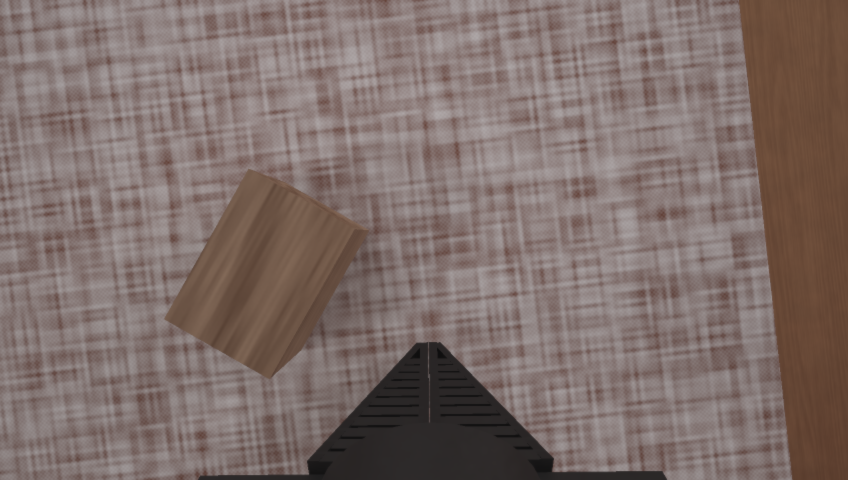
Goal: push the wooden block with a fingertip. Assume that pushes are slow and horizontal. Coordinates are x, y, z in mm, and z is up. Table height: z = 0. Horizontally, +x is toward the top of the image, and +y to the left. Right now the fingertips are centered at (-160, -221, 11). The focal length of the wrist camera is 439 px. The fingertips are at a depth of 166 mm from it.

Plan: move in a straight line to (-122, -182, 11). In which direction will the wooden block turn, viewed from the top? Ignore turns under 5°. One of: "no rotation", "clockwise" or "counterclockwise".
counterclockwise
